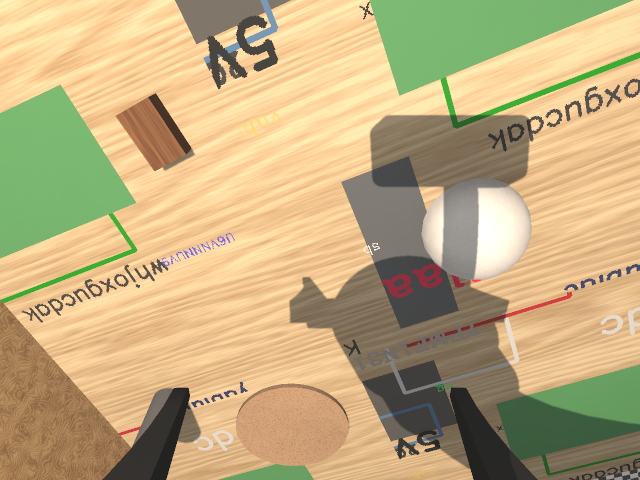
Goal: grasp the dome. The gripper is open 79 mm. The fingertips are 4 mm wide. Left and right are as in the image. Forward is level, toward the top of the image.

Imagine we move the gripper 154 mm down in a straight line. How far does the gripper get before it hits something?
All the way
